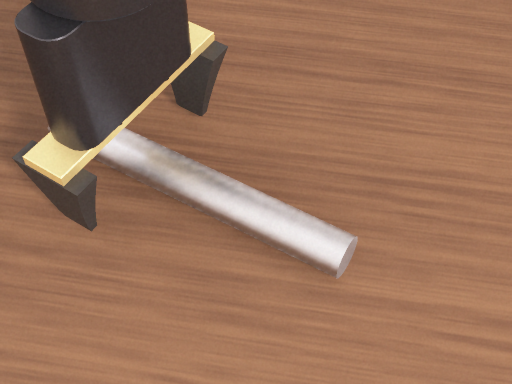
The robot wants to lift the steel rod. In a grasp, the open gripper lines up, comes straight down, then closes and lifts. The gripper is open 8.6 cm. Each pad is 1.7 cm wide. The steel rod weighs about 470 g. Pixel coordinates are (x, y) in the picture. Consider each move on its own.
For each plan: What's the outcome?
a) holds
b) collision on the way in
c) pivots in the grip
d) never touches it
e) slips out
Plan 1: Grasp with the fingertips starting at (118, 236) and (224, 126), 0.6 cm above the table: a
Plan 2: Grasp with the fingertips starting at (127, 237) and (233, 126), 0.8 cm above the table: a
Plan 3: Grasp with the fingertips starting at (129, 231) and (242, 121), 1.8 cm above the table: e
